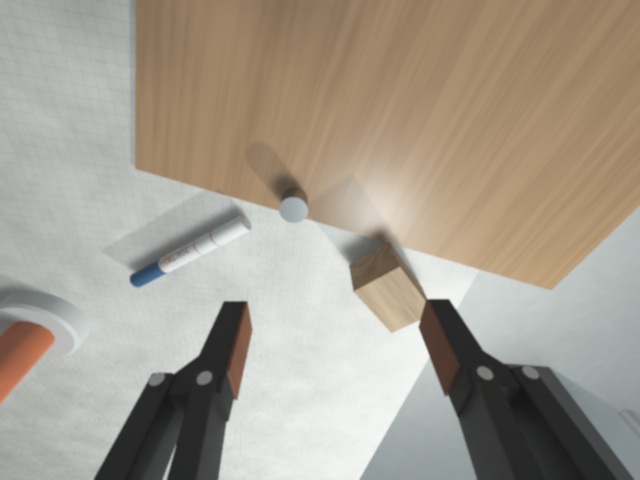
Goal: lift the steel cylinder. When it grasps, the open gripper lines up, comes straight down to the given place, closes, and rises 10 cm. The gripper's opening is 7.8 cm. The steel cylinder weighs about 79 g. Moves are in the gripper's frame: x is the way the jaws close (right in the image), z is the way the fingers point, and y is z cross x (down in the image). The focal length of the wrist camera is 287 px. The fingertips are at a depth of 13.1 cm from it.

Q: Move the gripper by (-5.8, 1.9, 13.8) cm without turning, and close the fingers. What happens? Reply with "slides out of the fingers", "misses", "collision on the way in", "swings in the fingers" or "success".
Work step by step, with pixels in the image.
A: Open fingertips: (215, 212) and (303, 212)
Their height above the table: 1.1 cm
Way in: a finger hits the steel cylinder at (303, 208).
Answer: collision on the way in
